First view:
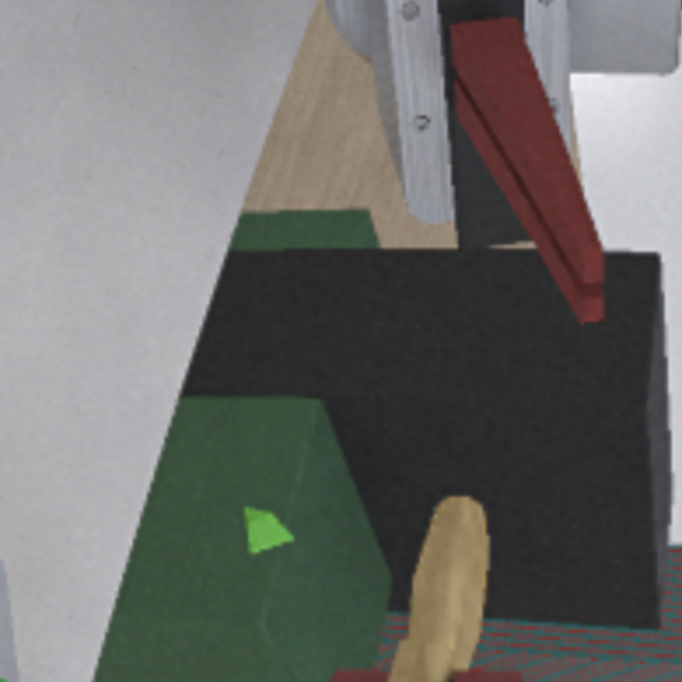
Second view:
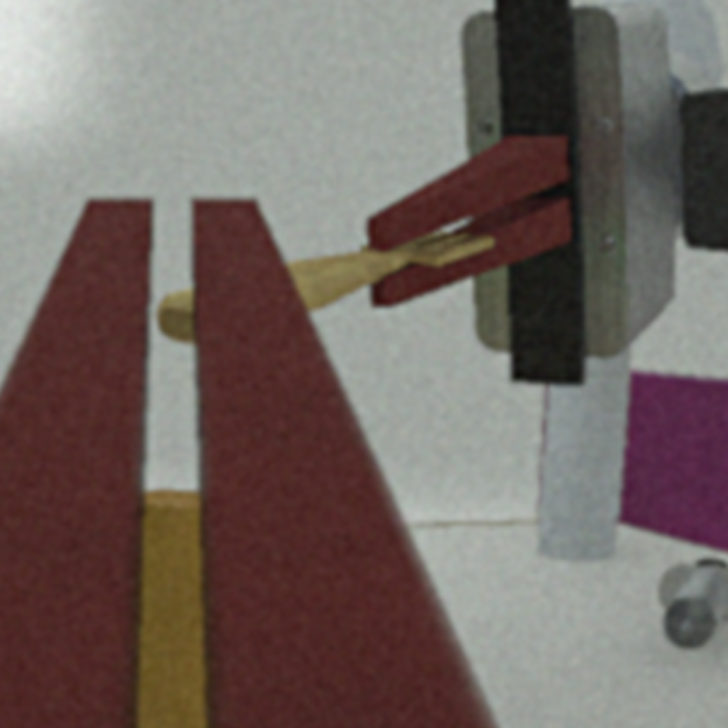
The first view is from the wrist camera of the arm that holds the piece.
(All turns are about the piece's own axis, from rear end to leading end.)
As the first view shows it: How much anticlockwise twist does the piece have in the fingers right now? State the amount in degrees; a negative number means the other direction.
6.5
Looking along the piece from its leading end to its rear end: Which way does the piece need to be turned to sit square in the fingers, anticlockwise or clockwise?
Anticlockwise
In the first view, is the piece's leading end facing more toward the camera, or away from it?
Away
